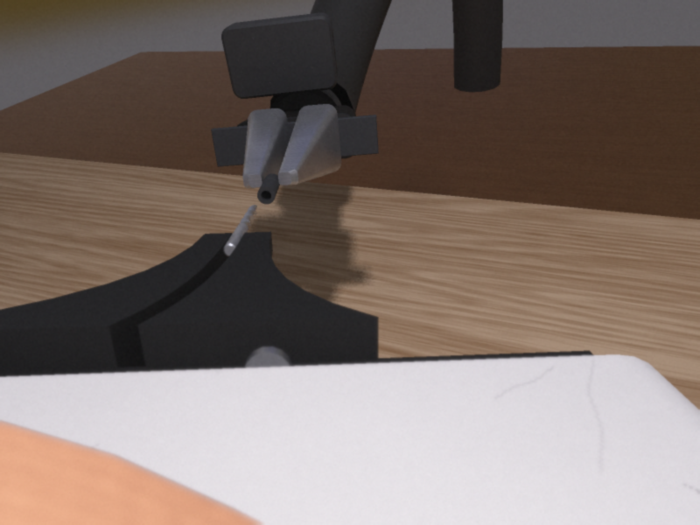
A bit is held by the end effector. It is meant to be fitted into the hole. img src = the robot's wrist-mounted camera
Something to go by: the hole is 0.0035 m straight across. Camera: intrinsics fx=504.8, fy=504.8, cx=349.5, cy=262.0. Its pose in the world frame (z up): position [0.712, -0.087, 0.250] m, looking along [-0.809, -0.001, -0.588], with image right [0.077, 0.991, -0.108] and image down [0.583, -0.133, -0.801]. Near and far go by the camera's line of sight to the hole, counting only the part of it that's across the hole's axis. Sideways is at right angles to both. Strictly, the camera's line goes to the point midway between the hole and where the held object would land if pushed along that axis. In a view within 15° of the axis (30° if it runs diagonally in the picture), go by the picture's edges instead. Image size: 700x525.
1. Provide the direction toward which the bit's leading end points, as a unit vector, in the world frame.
[-0.95, -0.03, -0.31]
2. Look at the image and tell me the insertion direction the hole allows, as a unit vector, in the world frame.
[-0.97, 0.00, -0.25]
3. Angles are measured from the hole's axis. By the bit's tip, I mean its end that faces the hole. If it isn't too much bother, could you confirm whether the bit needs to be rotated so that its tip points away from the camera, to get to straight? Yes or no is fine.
No
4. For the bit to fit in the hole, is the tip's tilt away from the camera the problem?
Yes
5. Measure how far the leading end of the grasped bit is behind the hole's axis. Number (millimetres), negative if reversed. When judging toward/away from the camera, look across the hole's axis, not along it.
3.6
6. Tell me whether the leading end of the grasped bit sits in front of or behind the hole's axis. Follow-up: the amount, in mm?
3.6 mm behind
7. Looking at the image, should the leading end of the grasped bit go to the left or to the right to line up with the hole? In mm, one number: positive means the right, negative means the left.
1.7
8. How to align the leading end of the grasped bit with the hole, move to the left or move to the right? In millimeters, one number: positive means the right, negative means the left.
1.7
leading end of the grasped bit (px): (253, 208)
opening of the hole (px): (266, 195)
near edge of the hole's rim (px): (268, 191)
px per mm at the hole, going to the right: 3.0
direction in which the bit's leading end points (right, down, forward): [-0.07, -0.30, 0.95]
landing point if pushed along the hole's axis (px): (257, 202)
